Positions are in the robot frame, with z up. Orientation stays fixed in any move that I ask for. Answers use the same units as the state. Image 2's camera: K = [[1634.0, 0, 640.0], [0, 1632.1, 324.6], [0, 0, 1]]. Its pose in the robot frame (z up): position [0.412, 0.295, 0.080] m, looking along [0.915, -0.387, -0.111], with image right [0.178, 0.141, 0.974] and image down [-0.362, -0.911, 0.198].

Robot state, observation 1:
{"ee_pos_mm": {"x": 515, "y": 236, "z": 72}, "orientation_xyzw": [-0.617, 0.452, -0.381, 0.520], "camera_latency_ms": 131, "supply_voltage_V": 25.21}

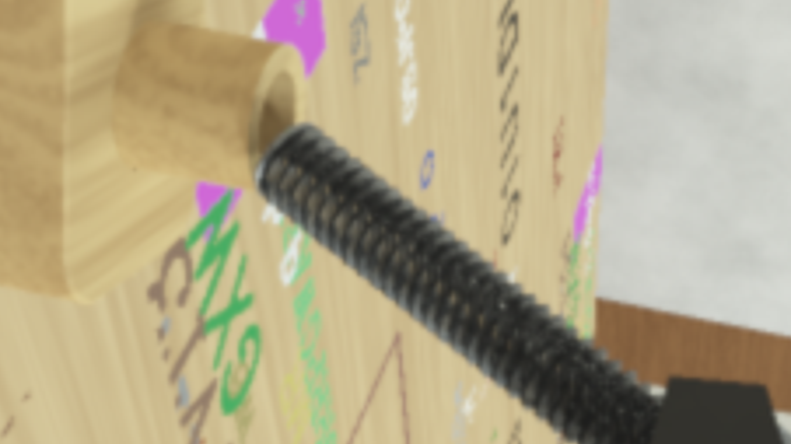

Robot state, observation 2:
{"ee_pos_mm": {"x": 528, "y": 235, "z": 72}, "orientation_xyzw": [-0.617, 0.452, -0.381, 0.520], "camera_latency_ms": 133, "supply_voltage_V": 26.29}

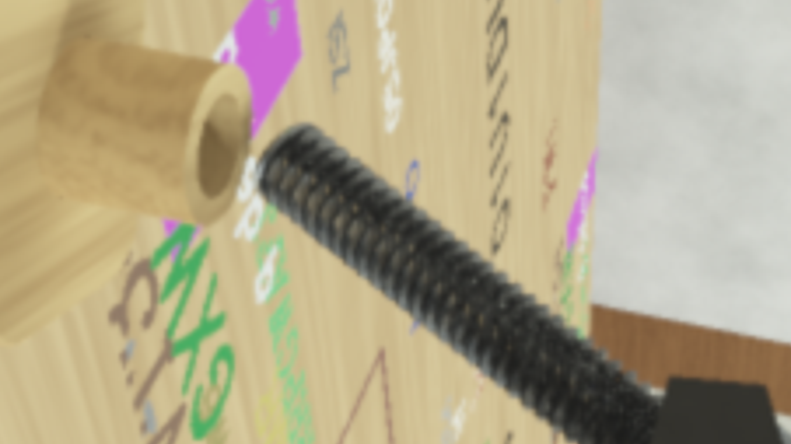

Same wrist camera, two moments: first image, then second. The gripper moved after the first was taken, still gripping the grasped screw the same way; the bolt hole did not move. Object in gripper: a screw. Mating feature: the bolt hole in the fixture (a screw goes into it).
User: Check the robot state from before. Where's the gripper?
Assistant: {"x": 528, "y": 235, "z": 72}
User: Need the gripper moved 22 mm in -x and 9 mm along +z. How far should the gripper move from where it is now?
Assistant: {"x": -22, "y": 0, "z": 9}
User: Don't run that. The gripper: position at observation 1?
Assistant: {"x": 515, "y": 236, "z": 72}
